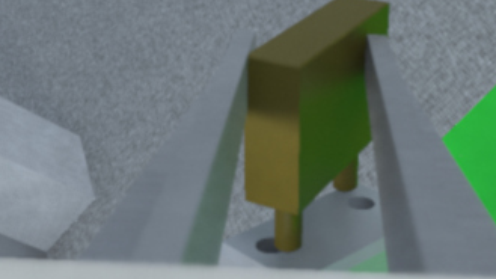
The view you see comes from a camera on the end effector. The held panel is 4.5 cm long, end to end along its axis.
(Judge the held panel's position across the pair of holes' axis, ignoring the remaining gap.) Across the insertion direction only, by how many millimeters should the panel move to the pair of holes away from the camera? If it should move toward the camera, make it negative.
-2 mm
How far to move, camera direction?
2 mm toward the camera.
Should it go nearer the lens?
Yes
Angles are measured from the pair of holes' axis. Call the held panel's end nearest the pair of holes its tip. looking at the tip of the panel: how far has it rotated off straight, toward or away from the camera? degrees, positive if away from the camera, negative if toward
+3°
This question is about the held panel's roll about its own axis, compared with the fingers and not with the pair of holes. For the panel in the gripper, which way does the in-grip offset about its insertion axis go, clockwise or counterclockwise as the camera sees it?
clockwise
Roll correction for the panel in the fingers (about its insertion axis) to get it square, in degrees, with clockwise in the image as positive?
-26°
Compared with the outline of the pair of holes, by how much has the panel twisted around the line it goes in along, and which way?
Anticlockwise, 18°.
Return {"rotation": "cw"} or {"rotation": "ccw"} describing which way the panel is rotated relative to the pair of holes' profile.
{"rotation": "ccw"}
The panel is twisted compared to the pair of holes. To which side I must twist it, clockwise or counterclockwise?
Clockwise
